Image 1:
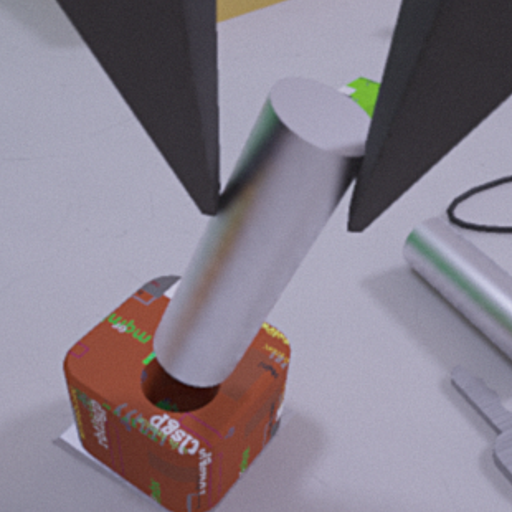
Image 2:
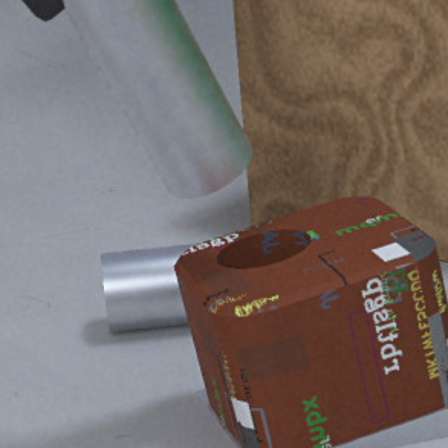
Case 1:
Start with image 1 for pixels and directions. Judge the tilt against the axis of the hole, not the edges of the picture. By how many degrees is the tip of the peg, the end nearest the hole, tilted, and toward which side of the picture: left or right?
19° to the left
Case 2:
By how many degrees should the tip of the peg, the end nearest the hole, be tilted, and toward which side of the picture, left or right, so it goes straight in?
19° to the right
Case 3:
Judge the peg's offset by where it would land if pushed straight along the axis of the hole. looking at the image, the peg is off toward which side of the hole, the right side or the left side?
the right side
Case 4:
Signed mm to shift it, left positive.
3 mm
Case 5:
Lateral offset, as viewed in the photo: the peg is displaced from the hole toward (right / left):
Right
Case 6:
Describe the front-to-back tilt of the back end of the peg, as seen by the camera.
Leaning toward the camera
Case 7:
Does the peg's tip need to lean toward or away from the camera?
It needs to lean toward the camera.
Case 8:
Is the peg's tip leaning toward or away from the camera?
It's leaning away from the camera.
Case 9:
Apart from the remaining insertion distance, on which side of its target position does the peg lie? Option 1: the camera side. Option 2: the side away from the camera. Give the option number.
1
